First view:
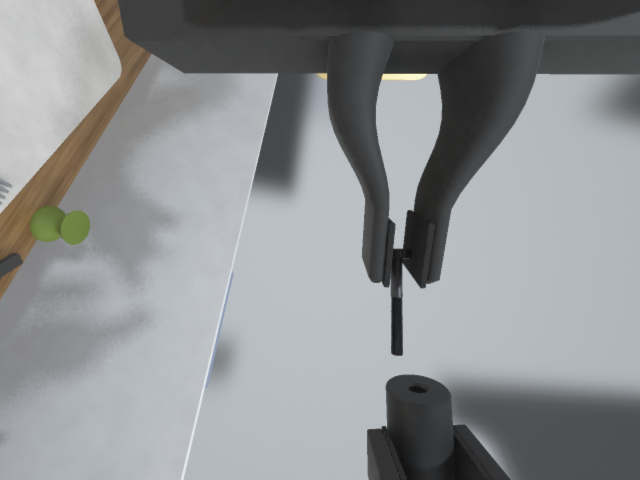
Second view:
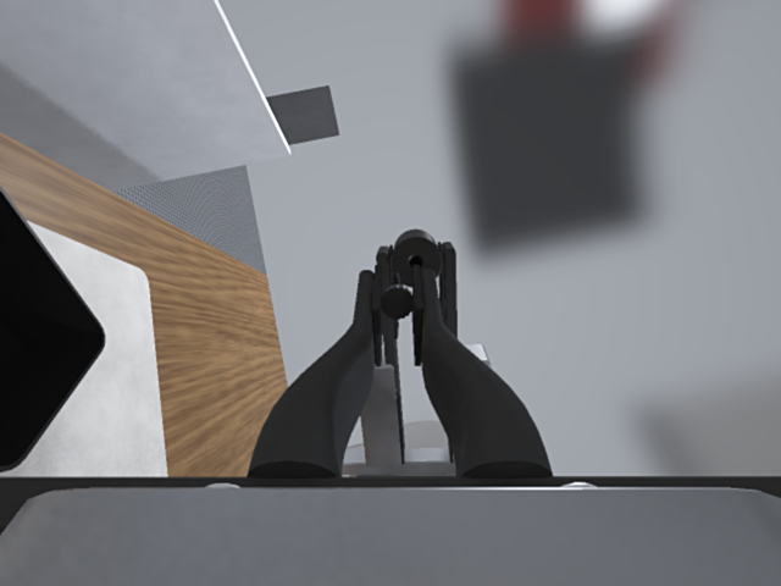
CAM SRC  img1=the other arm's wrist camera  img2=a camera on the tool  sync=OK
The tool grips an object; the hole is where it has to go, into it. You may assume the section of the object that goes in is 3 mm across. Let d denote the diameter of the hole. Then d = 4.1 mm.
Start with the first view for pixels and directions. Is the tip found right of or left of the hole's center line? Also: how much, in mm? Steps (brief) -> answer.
Tip at [396, 354], hole at [417, 387]
Gap along the axis ≈ 9.2 mm
Pushed straight in, it lands at [398, 392]
Its miss has a component of 19.1 px left
Scale that way ≈ 4.27 px/mm
Offset = 19.1 / 4.27 = 4.5 mm
Final answer: 4.5 mm left
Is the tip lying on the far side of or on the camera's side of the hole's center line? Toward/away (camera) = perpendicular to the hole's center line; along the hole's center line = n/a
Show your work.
Tip at [396, 354], hole at [417, 387]
Gap along the axis ≈ 9.2 mm
Pushed straight in, it lands at [398, 392]
Its miss has a component of 7.7 px towards the camera
Scale that way ≈ 2.02 px/mm
Offset = 7.7 / 2.02 = 3.8 mm
Final answer: camera's side
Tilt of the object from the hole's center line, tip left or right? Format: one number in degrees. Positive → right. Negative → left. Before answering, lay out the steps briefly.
Tip at [396, 354]
20 mm back along its center line: [396, 272]
If it were straight, that would be at [393, 272]
The difference has a component of 2.8 px right
At about 4.1 px/mm, that's 2.8 / 4.1 = 0.7 mm
Its tail end leans asin(0.7 / 20) = 2° that way, so its tip points left
Final answer: -2
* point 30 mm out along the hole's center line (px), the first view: [411, 268]
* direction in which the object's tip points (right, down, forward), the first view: [-0.02, 1.00, -0.08]
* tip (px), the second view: [397, 277]
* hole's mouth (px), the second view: [416, 263]
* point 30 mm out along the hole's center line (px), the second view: [418, 287]
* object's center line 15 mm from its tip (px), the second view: [397, 290]
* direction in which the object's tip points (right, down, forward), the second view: [0.02, -0.25, 0.97]
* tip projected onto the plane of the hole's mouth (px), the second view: [398, 271]
